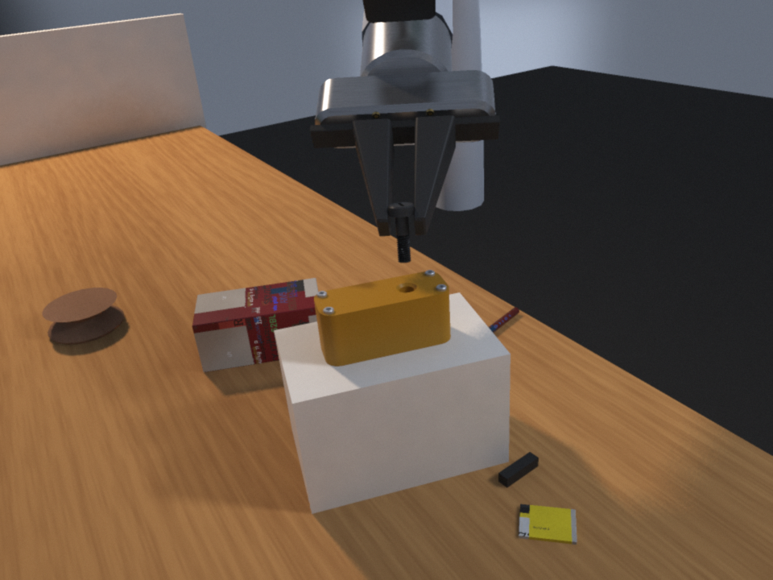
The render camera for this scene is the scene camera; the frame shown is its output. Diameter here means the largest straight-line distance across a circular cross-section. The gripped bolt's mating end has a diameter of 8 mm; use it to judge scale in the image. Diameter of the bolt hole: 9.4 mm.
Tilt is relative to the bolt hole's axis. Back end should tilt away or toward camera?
toward

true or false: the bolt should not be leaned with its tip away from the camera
false
